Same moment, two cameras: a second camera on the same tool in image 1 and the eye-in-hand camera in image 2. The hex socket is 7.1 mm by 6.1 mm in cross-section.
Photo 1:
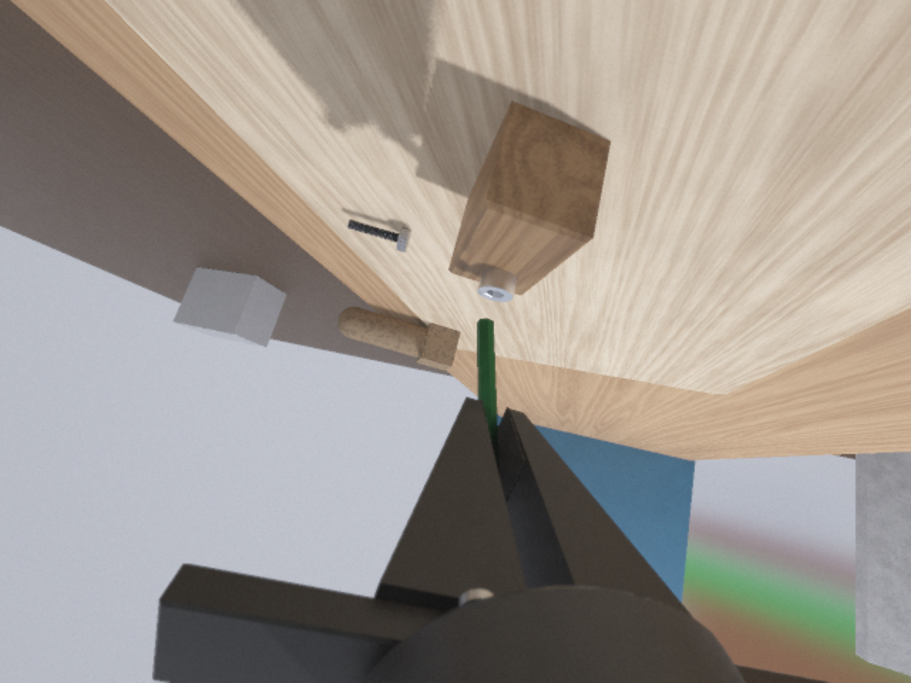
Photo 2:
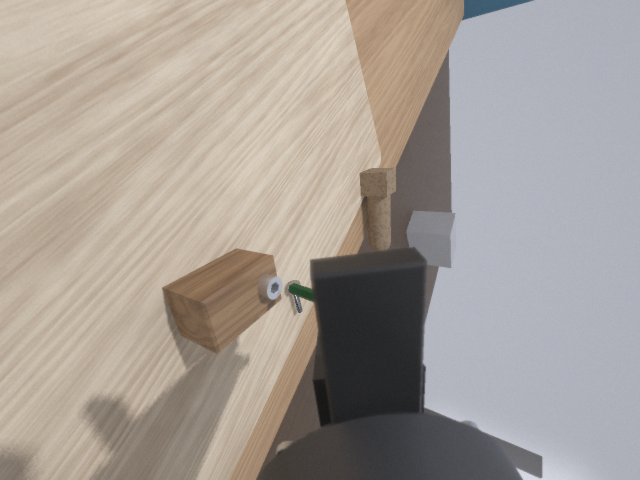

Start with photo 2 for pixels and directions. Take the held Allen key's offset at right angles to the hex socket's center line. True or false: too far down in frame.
False

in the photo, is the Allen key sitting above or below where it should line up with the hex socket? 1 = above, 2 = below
1

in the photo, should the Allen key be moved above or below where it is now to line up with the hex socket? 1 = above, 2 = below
2

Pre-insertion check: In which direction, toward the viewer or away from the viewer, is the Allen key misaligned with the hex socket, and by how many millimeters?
Away from the viewer, 3.3 mm

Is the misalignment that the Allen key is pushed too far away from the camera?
Yes

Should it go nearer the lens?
Yes

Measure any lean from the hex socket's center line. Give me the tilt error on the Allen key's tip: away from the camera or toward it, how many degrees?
Away from the camera, 19°

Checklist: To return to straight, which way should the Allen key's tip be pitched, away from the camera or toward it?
The tip should be pitched 19° toward the camera.
